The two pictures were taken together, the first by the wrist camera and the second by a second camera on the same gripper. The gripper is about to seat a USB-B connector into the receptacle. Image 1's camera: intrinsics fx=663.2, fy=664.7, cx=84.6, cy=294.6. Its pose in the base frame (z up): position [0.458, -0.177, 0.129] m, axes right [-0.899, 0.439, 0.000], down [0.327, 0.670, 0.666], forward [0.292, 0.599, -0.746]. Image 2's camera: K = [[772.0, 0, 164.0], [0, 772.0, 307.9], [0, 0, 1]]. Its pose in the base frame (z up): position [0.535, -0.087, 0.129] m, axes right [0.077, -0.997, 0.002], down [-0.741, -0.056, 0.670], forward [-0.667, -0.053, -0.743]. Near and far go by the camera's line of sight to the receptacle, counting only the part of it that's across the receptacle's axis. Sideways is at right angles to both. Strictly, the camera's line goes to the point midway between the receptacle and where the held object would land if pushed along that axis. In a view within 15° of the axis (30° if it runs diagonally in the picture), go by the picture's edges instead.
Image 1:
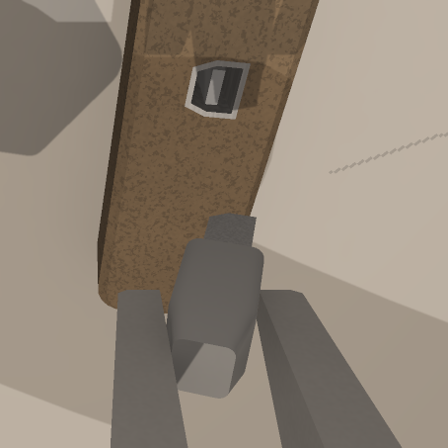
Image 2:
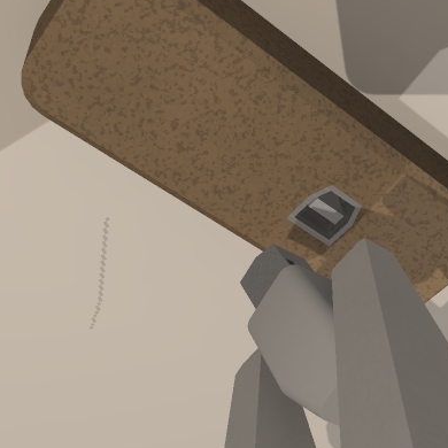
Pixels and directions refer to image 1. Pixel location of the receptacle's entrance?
(215,89)

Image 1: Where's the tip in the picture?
(229,233)

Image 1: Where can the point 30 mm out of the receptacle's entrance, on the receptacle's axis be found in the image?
(246,181)

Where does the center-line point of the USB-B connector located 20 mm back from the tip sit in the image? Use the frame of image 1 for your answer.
(213,309)

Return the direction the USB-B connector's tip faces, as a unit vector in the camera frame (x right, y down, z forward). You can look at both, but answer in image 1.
[0.28, -0.60, 0.75]

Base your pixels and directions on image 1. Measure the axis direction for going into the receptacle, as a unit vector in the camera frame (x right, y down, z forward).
[0.00, -0.67, 0.75]

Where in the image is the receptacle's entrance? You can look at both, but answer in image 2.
(327,214)

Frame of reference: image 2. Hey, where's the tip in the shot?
(274,271)

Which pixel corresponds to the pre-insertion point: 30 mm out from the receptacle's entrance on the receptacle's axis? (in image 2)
(359,333)

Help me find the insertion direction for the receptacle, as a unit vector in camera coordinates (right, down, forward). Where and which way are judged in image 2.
[0.00, -0.67, 0.74]

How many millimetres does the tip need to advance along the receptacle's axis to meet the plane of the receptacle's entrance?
23.6 mm

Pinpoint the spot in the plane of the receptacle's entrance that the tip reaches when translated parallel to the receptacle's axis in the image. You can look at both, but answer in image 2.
(259,182)

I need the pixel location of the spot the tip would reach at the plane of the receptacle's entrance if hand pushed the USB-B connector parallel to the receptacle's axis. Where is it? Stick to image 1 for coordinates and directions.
(209,159)

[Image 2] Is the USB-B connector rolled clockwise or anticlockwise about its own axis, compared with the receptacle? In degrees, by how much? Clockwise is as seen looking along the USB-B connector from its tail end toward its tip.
6 deg anticlockwise

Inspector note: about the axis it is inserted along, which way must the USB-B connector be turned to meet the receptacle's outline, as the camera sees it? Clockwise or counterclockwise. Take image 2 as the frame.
clockwise

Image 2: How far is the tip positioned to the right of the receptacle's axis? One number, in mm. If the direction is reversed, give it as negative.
-10.0

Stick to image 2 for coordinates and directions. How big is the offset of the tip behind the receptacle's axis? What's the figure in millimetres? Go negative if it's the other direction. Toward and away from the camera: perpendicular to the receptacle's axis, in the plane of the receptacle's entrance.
-9.8

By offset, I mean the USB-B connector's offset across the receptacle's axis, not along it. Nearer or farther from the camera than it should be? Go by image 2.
nearer

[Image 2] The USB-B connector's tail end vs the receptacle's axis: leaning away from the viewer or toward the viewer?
toward

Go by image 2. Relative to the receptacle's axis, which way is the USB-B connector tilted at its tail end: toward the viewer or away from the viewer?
toward

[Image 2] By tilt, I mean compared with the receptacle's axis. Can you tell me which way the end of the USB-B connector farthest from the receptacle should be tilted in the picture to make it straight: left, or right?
Left

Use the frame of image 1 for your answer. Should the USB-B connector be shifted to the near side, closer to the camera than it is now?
Yes

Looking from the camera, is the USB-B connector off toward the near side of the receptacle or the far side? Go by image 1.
Far side

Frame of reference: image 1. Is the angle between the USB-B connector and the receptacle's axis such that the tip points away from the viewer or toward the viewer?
away

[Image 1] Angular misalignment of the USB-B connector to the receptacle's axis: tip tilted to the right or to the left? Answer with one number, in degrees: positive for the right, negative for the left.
14

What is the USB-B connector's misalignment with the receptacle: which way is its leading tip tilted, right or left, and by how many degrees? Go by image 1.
Right, 14 degrees
